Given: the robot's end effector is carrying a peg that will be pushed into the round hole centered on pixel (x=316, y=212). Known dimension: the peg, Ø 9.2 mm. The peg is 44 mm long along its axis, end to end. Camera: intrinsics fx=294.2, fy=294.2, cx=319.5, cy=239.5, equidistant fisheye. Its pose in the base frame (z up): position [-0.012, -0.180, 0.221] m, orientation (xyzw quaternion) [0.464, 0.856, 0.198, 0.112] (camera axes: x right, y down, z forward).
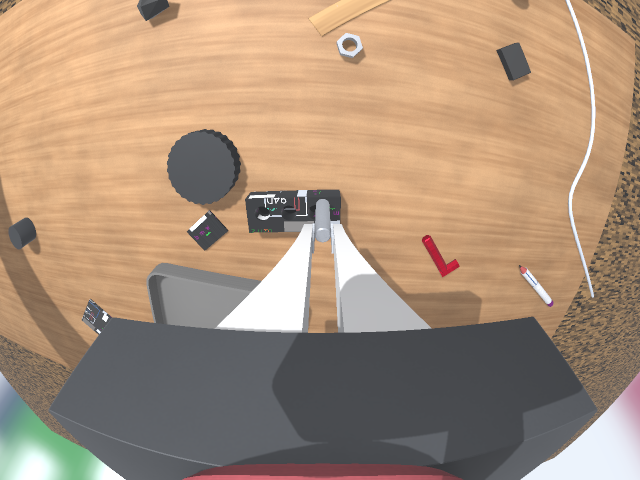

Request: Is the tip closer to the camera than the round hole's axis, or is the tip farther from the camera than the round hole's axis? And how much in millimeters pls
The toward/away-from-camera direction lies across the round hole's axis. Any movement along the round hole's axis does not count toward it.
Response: 9.9 mm closer

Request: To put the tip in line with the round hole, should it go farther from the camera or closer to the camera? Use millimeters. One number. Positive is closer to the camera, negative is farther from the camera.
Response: -9.9

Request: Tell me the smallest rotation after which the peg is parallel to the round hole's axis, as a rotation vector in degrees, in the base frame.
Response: [2, -3, 0]

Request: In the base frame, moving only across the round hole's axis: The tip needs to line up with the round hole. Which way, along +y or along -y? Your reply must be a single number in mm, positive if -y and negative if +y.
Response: -1.2

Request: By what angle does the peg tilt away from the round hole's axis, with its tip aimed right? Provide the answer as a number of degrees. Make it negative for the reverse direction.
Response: 0

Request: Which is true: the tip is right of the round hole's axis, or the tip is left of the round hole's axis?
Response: Right

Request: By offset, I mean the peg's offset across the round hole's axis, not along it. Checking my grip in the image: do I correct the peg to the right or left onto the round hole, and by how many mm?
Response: Left, 4.5 mm

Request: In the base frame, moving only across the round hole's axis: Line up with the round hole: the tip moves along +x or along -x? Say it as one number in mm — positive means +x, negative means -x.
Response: 10.8

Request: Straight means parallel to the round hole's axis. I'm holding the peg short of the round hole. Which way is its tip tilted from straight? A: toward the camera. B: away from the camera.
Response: A
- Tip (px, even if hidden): (322, 204)
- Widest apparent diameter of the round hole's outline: 16 px
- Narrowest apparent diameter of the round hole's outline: 15 px
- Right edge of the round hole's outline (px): (323, 212)
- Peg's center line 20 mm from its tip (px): (322, 217)
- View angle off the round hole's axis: 21°
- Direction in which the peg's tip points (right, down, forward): [0.00, -0.50, 0.87]
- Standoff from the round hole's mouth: 10.2 mm
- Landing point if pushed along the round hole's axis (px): (322, 199)
